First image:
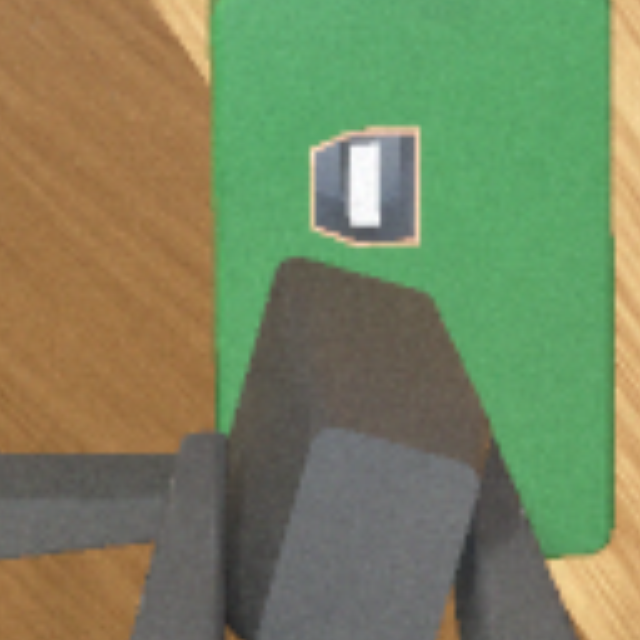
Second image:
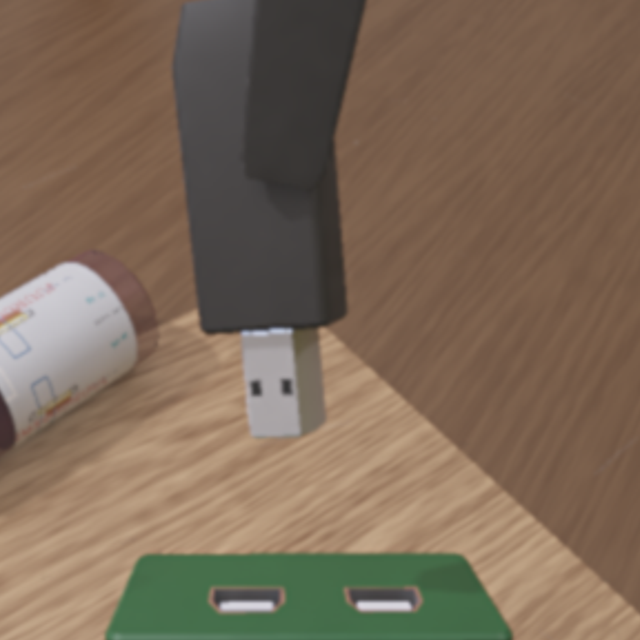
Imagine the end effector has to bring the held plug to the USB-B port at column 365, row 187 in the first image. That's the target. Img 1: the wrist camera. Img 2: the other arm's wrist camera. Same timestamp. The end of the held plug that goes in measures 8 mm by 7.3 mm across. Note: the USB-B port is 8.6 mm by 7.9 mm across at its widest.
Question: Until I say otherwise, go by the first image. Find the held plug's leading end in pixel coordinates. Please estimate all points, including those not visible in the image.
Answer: [319, 339]
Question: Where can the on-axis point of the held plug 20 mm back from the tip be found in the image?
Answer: [336, 418]
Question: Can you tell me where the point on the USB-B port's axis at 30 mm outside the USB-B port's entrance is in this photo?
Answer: [405, 305]
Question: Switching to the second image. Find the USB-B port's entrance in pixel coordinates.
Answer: [246, 599]
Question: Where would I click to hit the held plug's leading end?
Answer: [285, 431]
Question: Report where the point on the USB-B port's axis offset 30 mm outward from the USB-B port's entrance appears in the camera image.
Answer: [244, 358]
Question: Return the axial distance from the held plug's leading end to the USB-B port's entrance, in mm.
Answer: 22
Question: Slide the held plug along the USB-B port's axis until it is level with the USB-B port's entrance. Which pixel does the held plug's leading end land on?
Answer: [285, 614]
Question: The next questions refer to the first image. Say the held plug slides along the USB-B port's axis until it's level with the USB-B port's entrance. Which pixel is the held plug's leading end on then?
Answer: [300, 248]
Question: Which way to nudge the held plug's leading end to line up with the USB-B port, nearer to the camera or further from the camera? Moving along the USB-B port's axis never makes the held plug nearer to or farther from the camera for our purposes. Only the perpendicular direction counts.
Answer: nearer
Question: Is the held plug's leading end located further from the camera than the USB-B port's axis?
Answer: yes
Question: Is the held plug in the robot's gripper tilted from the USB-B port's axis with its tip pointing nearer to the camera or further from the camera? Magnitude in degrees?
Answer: 5.2° further
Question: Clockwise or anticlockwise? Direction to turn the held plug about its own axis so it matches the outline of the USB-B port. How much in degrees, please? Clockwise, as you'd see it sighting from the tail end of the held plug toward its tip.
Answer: 17.1° anticlockwise
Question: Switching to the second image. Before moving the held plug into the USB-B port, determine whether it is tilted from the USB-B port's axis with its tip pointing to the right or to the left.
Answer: right
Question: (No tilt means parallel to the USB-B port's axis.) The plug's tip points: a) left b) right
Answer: b
